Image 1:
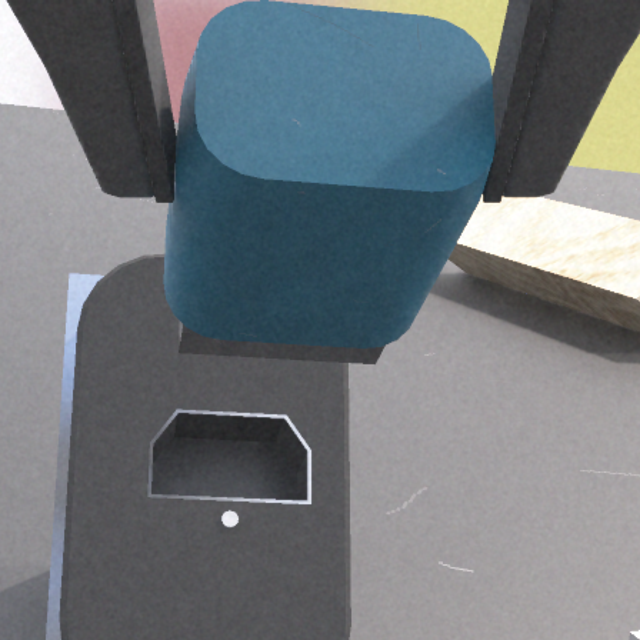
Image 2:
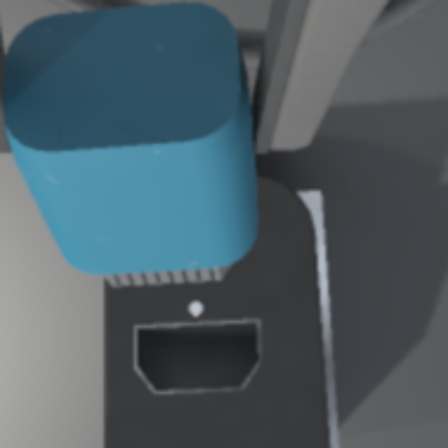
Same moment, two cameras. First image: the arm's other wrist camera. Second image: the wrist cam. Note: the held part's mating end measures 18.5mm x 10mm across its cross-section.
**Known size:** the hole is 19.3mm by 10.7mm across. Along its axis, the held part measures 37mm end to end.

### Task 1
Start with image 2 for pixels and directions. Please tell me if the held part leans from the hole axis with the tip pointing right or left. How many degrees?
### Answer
0°

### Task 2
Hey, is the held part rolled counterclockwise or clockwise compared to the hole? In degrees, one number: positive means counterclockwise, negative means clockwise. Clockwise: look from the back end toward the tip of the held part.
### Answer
0

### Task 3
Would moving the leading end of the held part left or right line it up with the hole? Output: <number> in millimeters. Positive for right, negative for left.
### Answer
0.1

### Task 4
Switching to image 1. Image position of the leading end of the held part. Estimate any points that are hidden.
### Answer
(278, 311)

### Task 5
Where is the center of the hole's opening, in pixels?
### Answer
(231, 456)

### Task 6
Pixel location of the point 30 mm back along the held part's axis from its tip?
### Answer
(330, 146)

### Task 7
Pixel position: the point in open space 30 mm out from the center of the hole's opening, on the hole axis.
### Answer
(259, 366)

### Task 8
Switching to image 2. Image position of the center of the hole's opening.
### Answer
(197, 357)

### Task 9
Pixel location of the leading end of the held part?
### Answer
(165, 245)

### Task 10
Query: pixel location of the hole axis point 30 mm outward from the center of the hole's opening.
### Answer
(178, 286)

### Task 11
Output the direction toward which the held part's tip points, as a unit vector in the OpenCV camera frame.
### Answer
[0.15, 0.33, 0.93]

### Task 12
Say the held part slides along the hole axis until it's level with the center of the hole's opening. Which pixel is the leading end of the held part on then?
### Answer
(196, 358)

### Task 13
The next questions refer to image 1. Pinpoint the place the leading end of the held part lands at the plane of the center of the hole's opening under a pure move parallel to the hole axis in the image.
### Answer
(231, 454)
